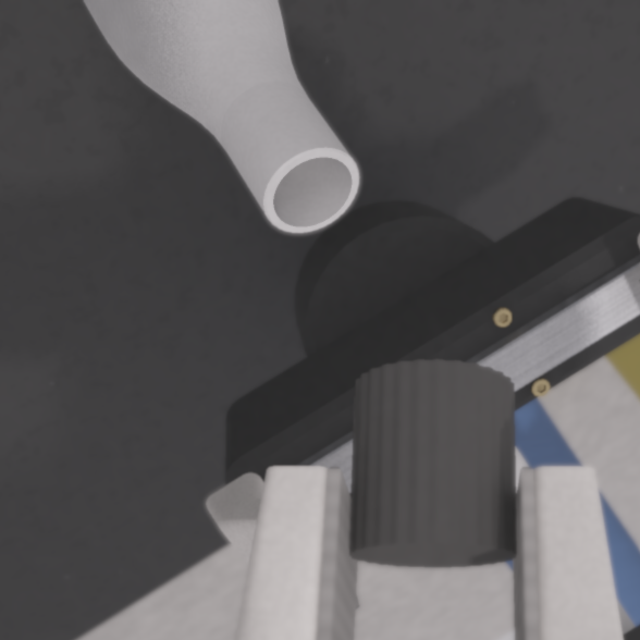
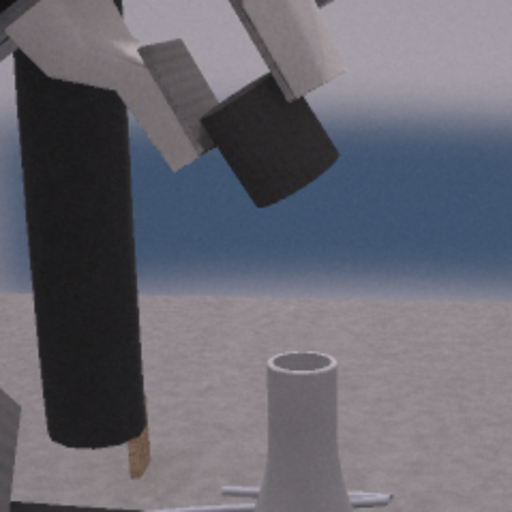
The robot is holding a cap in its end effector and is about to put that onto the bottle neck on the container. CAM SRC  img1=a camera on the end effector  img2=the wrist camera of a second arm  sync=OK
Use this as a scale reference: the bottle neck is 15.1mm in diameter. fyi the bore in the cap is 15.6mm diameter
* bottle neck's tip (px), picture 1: (313, 193)
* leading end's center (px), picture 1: (434, 387)
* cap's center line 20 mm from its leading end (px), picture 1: (433, 546)
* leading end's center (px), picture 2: (297, 180)
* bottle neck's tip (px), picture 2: (302, 361)
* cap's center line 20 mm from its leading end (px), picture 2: (244, 97)
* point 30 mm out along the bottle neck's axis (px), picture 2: (302, 221)
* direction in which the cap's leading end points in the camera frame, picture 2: [0.51, 0.79, 0.34]
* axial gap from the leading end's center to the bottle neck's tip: 38.6 mm
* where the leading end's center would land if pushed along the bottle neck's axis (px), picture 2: (297, 361)
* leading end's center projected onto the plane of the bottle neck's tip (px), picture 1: (308, 196)

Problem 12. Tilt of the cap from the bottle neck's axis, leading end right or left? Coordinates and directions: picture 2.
right

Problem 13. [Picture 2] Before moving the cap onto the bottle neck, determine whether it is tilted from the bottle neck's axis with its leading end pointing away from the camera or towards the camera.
away

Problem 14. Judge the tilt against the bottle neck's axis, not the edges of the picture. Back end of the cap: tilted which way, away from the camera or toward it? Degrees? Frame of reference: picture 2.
Toward the camera, 6°

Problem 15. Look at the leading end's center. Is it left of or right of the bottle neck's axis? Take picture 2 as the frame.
left

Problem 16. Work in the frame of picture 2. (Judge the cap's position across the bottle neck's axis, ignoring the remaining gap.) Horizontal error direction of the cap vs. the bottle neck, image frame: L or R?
L
